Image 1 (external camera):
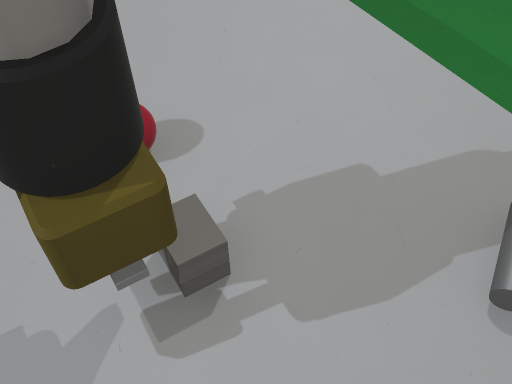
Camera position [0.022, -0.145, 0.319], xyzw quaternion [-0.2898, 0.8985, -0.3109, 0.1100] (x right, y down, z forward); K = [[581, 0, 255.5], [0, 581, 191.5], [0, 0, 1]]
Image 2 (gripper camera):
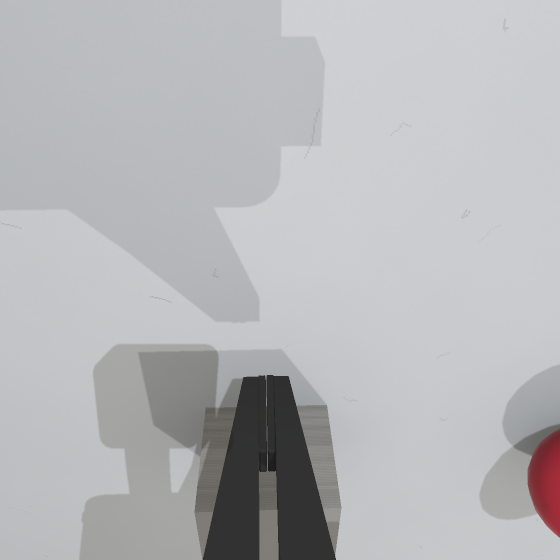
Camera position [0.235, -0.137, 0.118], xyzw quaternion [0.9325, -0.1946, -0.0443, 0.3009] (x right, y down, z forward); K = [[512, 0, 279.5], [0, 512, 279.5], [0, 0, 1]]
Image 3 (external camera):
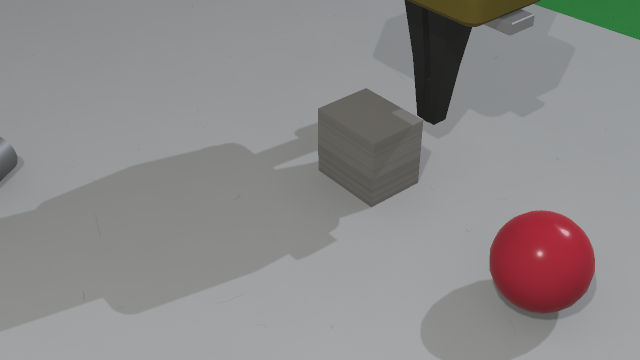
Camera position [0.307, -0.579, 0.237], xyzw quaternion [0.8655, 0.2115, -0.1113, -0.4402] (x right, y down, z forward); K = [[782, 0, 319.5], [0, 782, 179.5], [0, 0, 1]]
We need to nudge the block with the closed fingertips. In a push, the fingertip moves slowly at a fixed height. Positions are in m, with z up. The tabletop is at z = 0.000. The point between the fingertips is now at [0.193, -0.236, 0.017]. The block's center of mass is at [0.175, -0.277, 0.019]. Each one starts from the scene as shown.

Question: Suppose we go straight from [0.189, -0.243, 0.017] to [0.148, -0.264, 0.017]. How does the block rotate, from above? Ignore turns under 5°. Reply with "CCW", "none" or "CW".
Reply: CCW

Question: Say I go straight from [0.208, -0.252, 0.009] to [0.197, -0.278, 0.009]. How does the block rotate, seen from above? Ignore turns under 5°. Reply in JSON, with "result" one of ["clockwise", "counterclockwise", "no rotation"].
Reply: {"result": "clockwise"}

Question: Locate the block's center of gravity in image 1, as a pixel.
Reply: [190, 245]

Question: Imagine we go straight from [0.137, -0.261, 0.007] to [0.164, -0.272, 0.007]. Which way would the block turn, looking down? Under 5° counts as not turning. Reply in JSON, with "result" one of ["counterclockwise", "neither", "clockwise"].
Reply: {"result": "neither"}

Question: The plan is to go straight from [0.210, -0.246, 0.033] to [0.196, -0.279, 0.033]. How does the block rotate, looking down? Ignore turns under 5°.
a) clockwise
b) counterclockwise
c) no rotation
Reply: a

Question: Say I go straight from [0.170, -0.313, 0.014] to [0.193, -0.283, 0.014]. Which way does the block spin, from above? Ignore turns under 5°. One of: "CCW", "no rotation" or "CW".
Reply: CCW
